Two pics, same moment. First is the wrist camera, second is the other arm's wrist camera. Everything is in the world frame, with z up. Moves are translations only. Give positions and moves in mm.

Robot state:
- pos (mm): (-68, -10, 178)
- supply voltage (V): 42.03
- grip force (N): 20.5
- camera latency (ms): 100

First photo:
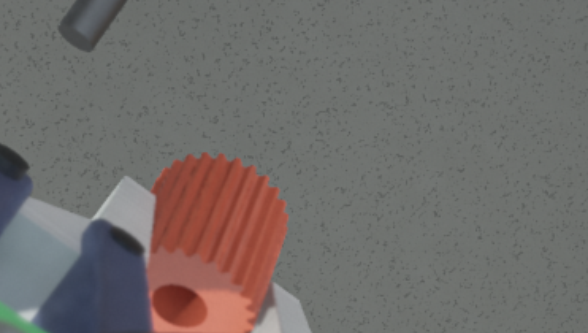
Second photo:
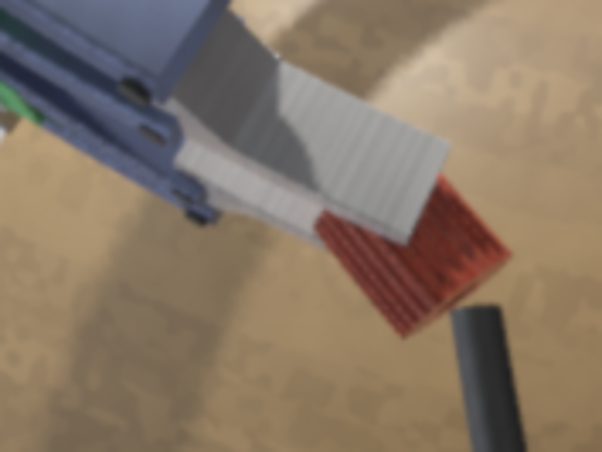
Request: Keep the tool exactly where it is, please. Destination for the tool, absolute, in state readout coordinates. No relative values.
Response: (-68, -10, 178)
